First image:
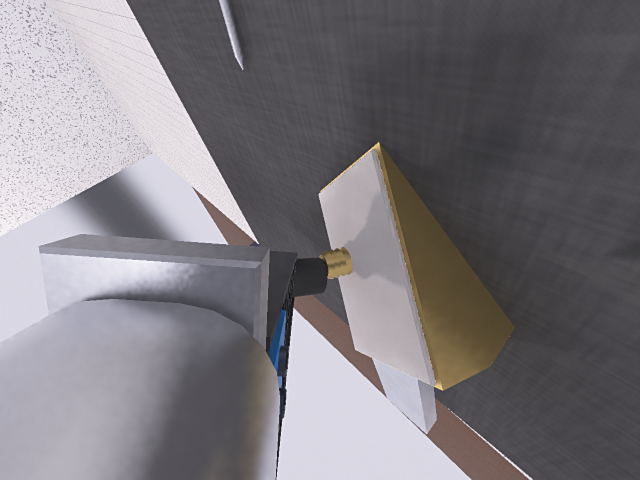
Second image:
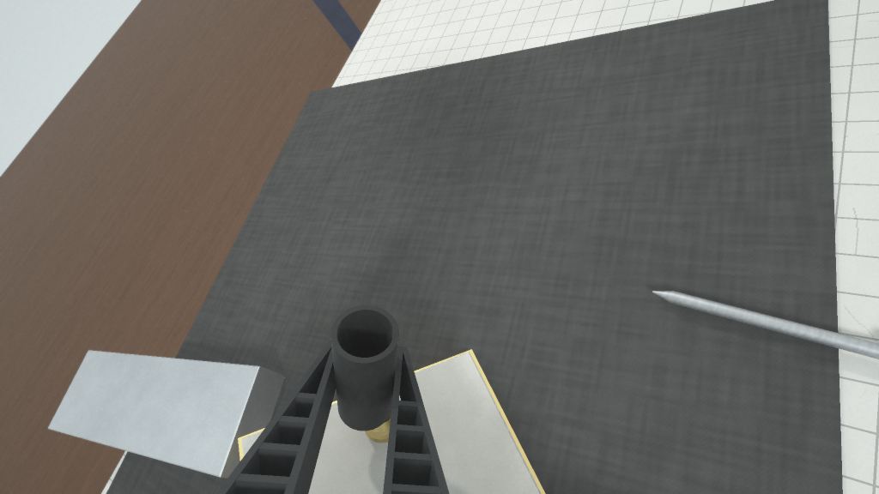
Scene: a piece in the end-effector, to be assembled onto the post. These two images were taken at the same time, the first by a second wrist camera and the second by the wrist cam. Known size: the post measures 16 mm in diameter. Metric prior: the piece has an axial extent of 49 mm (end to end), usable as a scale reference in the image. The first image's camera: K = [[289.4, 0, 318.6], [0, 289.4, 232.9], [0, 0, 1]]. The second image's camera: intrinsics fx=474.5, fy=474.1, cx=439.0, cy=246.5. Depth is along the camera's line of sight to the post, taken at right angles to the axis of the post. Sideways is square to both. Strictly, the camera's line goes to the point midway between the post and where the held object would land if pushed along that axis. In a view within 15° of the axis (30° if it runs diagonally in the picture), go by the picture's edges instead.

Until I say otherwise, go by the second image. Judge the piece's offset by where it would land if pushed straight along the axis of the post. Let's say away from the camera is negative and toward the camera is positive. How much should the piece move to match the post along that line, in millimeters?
+1.9 mm
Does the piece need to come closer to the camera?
Yes.
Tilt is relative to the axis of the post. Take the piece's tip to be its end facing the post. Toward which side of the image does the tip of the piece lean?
Left
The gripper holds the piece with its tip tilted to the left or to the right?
The tip is tilted to the left.
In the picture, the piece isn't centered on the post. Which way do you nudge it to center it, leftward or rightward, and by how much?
Rightward, 4.3 mm
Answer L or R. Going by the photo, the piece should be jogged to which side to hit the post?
R
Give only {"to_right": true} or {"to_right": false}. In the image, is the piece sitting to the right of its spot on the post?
{"to_right": false}
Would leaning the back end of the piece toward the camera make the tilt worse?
Yes
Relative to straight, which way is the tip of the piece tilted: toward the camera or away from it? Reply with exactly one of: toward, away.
away
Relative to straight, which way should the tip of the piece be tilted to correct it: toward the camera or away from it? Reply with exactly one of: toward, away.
toward
